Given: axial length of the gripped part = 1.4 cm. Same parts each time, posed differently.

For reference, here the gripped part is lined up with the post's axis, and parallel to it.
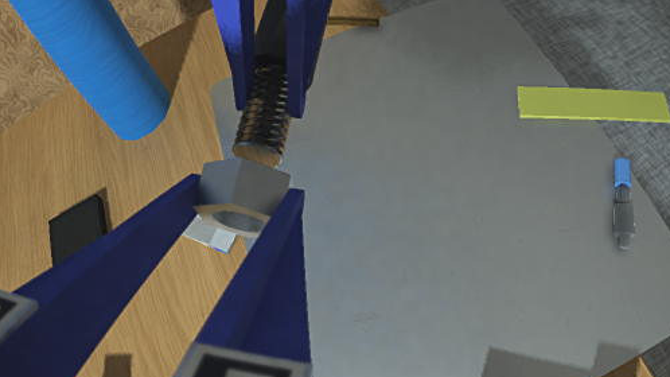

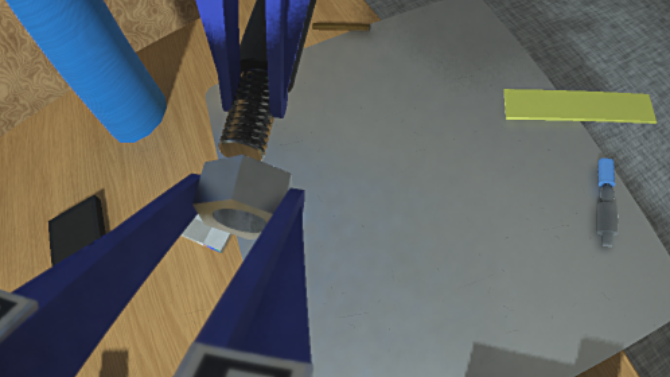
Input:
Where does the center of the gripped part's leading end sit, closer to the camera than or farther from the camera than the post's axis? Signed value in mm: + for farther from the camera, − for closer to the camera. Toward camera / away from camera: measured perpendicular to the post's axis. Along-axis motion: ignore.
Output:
-11.4
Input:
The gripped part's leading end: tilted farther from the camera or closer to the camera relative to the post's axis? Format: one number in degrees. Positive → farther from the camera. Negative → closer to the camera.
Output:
3
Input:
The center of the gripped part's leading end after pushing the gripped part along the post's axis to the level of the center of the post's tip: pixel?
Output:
[260, 142]

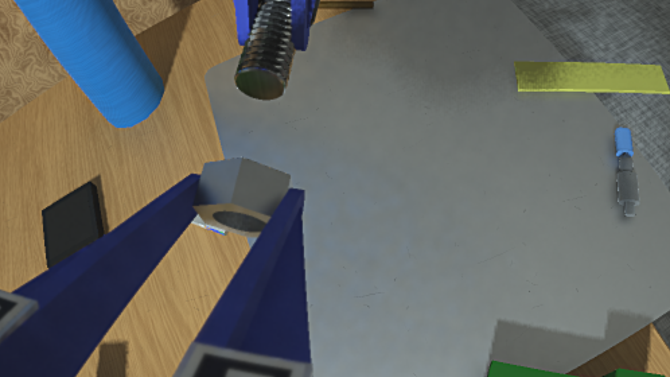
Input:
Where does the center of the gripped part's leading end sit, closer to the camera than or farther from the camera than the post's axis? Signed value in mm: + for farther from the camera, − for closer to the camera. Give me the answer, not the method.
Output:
14.2
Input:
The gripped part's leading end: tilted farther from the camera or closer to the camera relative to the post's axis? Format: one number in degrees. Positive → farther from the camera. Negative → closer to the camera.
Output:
-1
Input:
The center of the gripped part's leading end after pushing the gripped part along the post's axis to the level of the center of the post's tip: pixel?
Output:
[266, 113]

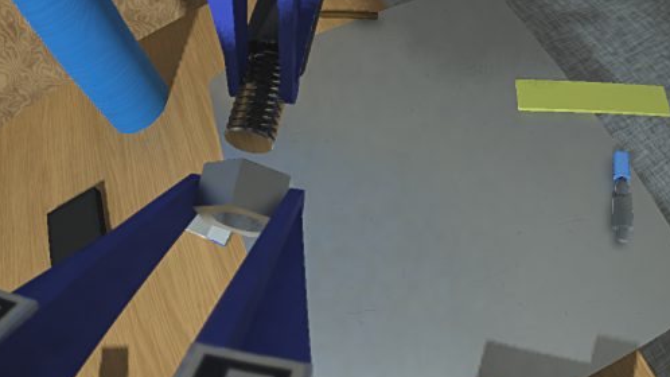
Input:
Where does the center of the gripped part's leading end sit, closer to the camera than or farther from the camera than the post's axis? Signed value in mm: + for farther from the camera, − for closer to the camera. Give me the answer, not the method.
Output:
1.6
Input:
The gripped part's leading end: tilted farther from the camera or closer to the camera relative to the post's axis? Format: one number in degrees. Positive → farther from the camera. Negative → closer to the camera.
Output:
-1
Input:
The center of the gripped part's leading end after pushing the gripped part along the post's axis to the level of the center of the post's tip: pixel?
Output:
[259, 147]
